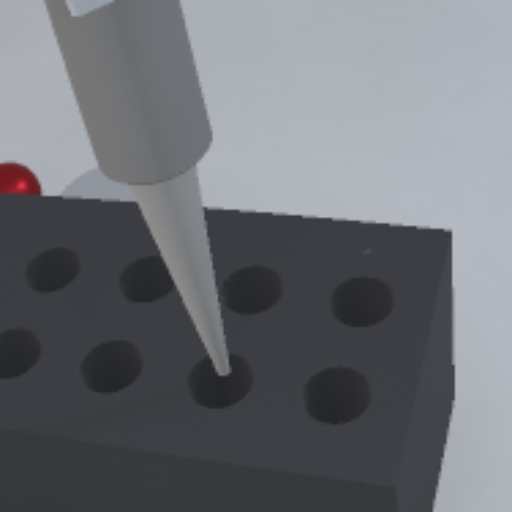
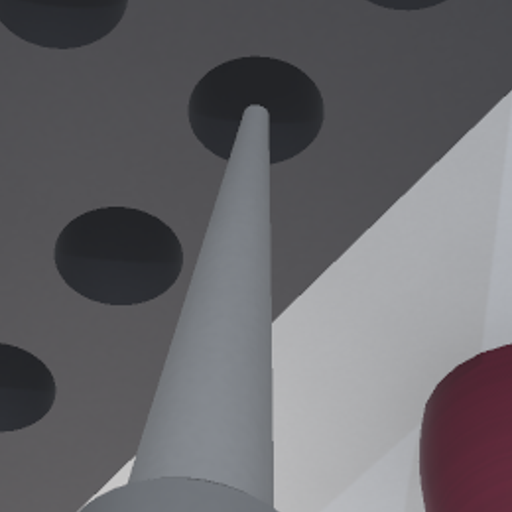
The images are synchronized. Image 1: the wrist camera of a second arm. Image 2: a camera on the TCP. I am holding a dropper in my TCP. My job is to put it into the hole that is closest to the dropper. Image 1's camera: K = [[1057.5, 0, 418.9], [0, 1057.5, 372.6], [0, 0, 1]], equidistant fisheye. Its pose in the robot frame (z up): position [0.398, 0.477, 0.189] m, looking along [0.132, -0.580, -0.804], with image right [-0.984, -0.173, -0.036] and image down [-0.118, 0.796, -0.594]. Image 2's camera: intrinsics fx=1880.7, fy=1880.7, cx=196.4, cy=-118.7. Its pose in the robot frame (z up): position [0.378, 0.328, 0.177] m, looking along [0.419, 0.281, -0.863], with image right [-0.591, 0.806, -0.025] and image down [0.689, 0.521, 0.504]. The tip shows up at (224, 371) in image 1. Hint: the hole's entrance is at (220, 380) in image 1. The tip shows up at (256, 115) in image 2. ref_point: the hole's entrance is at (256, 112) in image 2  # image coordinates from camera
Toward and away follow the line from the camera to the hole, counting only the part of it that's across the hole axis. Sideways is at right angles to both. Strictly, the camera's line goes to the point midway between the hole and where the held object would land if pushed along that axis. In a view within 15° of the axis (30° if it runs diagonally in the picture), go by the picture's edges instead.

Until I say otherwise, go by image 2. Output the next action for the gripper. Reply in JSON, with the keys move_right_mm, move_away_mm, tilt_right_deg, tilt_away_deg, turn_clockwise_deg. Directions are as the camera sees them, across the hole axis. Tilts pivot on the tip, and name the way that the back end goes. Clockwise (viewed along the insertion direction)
{"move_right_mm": 0.0, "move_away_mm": 1.1, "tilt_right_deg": 5, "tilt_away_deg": 0, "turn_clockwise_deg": 0}
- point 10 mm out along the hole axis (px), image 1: (208, 342)
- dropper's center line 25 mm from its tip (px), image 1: (188, 258)
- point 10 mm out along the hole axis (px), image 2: (256, 190)
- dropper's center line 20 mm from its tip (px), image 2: (231, 283)
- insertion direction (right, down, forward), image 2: [0.03, -0.50, 0.86]
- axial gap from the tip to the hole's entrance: 1.8 mm
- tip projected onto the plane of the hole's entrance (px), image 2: (256, 101)
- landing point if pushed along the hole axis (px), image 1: (226, 377)
